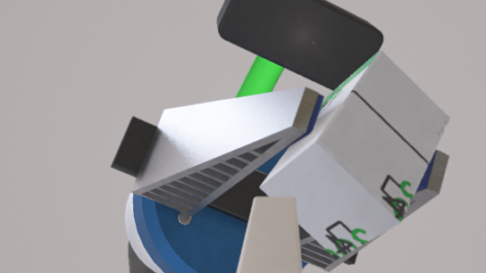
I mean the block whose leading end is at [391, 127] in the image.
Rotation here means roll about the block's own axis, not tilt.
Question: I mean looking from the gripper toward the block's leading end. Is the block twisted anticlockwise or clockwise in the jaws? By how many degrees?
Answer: 20° anticlockwise
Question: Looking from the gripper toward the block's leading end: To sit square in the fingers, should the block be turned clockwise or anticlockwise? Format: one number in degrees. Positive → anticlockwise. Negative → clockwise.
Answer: -20
